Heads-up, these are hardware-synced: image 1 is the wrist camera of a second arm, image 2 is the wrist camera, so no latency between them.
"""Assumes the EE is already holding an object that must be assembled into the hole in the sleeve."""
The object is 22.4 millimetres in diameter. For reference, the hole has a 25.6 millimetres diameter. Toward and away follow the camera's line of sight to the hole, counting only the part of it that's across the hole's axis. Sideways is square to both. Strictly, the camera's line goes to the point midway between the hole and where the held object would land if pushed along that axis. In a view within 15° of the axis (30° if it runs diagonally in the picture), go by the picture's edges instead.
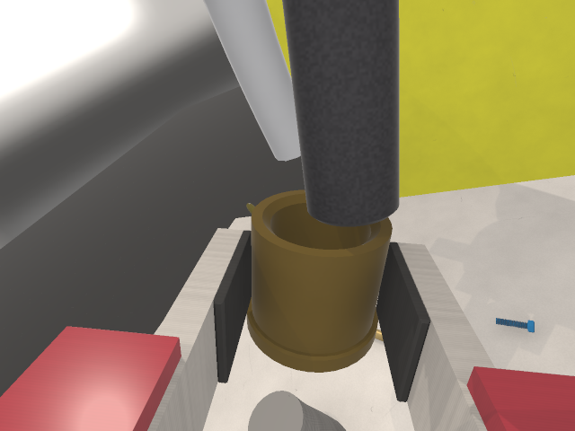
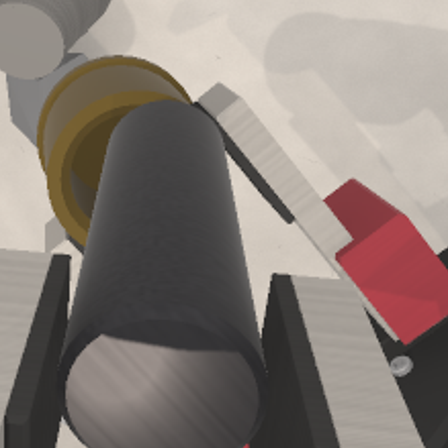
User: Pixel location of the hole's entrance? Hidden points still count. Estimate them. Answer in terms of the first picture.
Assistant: [320, 217]

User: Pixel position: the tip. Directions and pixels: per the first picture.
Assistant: [352, 208]

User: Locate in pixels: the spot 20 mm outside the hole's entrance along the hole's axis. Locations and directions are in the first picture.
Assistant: [328, 138]

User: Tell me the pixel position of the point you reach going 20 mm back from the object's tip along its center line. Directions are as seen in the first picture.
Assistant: [347, 128]

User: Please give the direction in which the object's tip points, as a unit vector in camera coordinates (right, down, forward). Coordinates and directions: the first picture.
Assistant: [0.13, 0.91, 0.40]

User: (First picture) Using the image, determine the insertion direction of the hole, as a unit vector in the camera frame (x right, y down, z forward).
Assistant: [-0.04, 0.88, 0.46]

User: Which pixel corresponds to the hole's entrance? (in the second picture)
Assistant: [135, 178]

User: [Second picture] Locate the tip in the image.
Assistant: [165, 154]

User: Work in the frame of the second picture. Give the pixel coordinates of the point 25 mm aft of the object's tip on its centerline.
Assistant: [164, 207]

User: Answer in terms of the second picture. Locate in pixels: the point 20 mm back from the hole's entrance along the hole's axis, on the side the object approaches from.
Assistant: [151, 213]

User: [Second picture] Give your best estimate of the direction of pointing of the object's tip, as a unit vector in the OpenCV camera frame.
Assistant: [0.09, -0.41, 0.91]

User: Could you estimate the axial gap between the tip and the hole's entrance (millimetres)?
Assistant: 2.6 mm

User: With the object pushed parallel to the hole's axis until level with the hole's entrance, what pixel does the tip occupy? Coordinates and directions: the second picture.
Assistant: [163, 151]

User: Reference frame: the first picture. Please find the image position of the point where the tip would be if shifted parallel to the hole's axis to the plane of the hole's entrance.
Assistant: [350, 218]

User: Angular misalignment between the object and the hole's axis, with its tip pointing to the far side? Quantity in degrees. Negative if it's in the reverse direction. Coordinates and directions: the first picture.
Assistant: -2.1

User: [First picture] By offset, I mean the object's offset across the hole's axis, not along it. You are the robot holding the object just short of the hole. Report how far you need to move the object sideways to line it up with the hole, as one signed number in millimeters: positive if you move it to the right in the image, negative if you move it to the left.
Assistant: -7.5 mm

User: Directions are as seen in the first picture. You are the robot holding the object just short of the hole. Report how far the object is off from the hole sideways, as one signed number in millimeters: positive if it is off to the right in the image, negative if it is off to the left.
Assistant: +7.5 mm

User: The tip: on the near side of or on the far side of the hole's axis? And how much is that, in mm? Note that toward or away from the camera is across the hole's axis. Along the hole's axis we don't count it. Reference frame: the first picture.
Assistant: far side, 1.6 mm

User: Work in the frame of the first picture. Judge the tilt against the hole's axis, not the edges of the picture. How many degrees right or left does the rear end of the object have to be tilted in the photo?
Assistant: 10.7° right.

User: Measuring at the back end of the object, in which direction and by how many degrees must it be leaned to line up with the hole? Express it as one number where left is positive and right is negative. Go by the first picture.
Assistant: -10.7°
